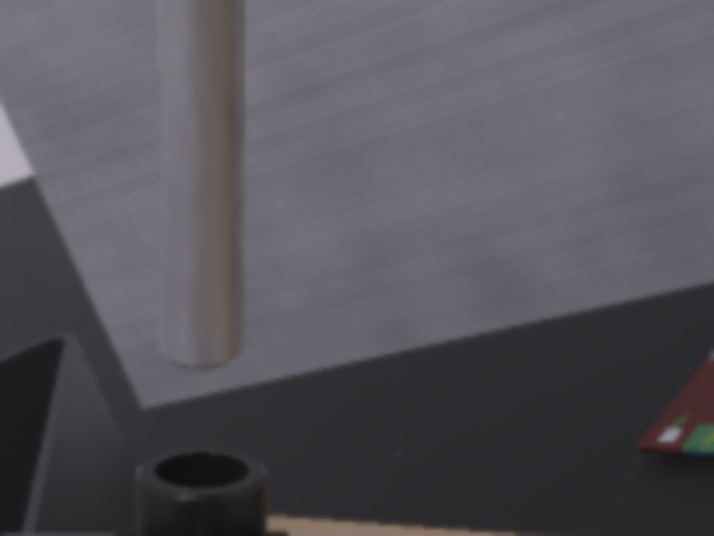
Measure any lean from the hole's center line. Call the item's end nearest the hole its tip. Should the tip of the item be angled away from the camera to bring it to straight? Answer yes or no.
no

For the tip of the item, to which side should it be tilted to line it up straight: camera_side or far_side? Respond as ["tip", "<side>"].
["tip", "camera_side"]

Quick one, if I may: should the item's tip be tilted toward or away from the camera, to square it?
Toward
